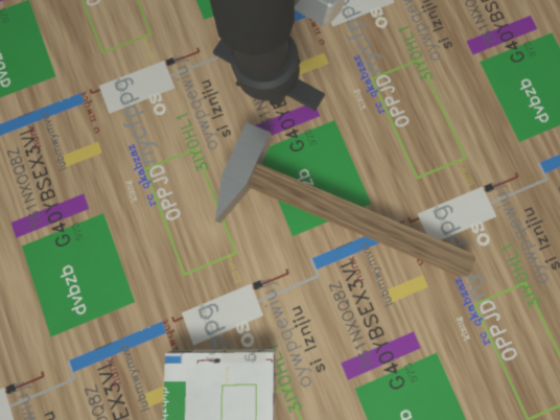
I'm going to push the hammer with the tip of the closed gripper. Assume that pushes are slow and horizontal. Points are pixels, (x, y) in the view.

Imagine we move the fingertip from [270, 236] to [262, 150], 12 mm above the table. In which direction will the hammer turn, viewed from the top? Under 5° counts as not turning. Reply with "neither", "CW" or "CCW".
CCW
